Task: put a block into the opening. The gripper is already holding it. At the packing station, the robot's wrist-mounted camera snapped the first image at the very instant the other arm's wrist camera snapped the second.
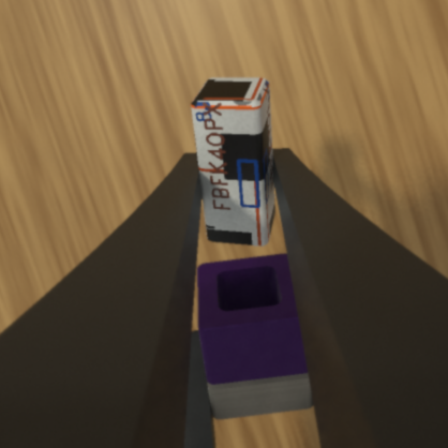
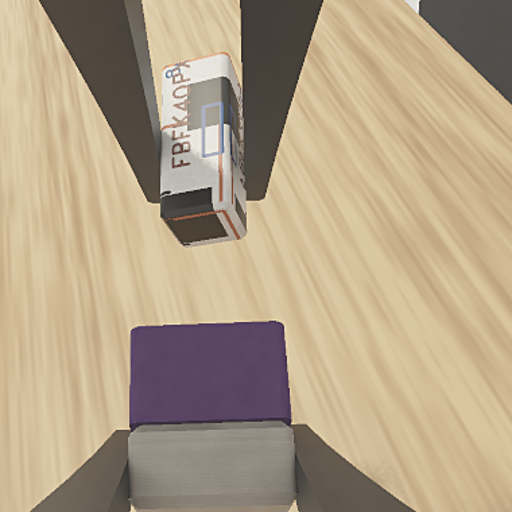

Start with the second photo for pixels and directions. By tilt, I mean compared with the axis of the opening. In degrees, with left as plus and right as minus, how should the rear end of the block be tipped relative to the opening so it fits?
+2°

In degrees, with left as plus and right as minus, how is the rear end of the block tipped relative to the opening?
-2°

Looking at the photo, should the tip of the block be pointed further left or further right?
It should be pointed further right.

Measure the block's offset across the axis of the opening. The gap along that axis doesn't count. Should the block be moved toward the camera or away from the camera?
away from the camera

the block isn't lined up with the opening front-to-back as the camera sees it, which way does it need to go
back, away from the camera

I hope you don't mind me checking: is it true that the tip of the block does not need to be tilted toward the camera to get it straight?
No

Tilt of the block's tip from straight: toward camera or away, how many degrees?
Away, 5°

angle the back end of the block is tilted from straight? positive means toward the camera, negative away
+5°
